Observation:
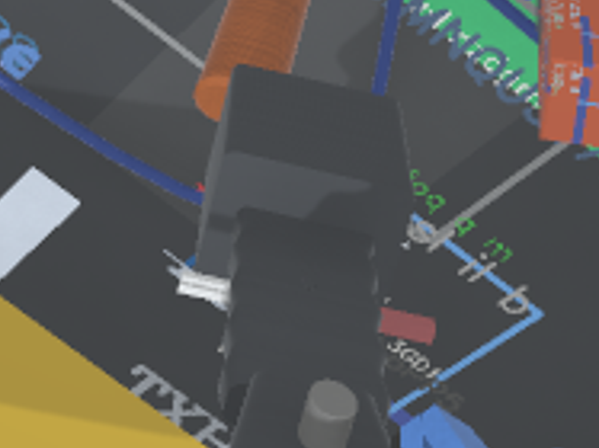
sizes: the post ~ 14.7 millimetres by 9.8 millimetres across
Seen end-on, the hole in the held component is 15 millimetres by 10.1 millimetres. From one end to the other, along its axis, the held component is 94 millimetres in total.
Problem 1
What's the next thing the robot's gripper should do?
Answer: Tilt the held component's rear end 7° left and 11° farther from the camera, pivoting on its leading end. Move the held component 11.7 mm left and 8.1 mm farther from the camera. Then slide it straight on.
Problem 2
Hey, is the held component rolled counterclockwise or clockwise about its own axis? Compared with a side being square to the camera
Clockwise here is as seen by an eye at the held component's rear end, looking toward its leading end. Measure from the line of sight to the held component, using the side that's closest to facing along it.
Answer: clockwise
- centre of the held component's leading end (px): [302, 140]
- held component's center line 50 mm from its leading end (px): [304, 383]
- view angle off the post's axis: 42°
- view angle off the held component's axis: 32°
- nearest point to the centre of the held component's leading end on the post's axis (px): [219, 155]
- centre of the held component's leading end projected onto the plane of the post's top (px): [313, 91]
